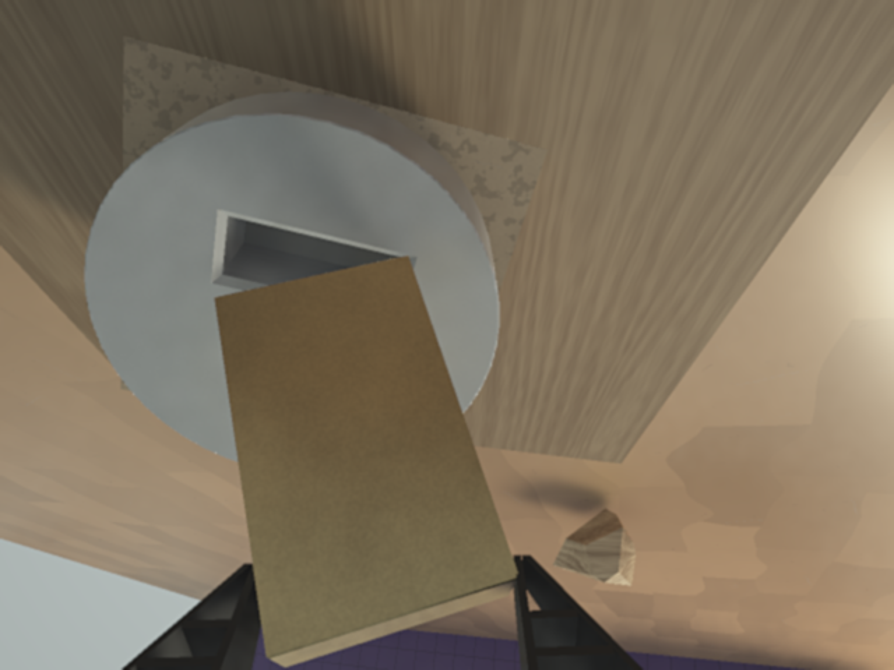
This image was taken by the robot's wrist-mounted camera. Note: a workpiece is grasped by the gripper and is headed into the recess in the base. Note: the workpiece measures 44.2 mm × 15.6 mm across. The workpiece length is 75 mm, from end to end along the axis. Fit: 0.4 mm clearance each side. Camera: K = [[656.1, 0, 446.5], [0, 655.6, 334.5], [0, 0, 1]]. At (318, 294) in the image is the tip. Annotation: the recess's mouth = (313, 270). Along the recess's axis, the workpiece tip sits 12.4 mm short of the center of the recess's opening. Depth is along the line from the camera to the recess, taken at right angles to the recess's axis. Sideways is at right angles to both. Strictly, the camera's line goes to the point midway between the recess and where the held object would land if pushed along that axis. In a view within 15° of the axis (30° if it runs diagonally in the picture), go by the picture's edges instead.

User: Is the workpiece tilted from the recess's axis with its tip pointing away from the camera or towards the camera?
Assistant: Towards
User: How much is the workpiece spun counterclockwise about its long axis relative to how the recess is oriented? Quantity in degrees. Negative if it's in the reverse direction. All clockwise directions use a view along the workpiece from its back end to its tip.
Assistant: 17
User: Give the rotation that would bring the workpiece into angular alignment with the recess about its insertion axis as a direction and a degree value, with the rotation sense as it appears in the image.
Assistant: clockwise 17 deg
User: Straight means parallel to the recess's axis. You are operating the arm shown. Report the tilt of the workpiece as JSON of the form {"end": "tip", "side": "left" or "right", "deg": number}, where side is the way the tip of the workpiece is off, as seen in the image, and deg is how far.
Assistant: {"end": "tip", "side": "left", "deg": 26}
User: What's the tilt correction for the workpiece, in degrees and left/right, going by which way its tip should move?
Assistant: 26° right
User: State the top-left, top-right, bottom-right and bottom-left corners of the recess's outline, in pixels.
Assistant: (225, 218), (407, 261), (393, 317), (219, 278)
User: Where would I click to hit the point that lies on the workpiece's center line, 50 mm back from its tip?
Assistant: (366, 492)
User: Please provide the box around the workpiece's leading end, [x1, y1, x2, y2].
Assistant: [213, 254, 409, 333]
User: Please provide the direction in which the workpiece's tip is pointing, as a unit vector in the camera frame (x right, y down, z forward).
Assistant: [-0.29, -0.82, 0.50]
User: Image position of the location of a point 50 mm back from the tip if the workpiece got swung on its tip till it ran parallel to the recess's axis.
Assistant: (269, 429)
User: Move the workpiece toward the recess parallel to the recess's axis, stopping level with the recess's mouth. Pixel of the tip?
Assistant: (326, 272)
